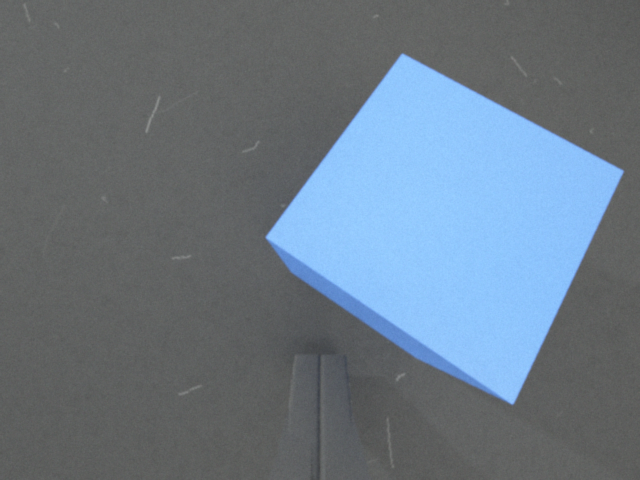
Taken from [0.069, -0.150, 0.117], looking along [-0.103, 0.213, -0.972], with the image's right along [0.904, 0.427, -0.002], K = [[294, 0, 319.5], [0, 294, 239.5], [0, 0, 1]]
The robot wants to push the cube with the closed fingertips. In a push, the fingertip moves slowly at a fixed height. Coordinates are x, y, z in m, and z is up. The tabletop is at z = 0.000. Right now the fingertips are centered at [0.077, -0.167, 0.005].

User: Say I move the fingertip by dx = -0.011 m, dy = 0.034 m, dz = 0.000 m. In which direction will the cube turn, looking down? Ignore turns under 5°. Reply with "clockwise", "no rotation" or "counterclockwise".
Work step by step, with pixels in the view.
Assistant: The push goes from [320, 366] to [332, 267].
In the view, it goes mostly up.
The center of mass is at [410, 236]. Projected to the push's height, it's at [392, 251].
The push's line passes left of the center of mass.
Pushing up, left of the center of mass, turns it clockwise.
Answer: clockwise
